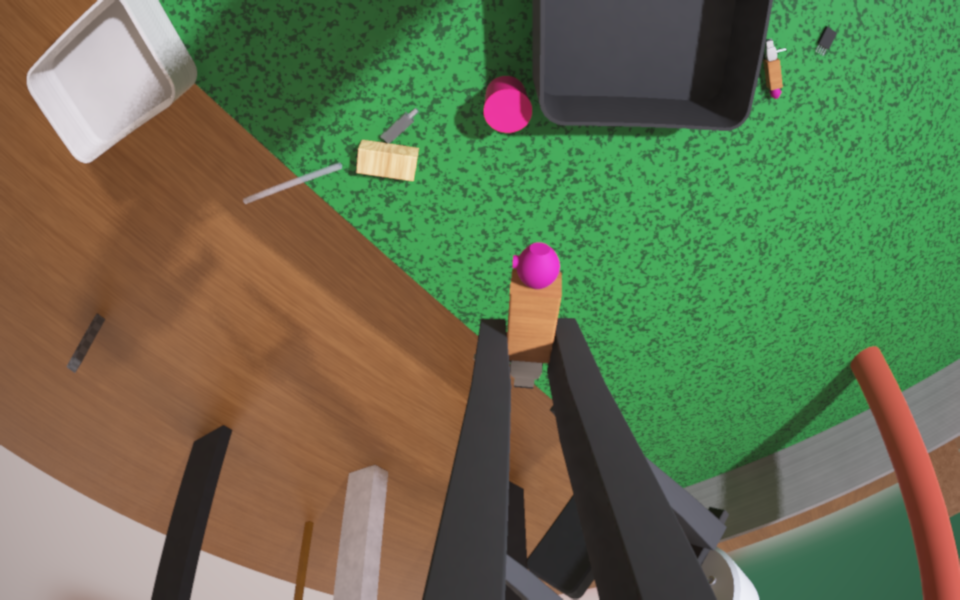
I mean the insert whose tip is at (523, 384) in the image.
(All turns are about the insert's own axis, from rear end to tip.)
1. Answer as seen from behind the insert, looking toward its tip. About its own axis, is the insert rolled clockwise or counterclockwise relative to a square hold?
Clockwise

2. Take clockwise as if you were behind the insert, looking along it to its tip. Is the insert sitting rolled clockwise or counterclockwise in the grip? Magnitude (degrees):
Clockwise, 7 degrees
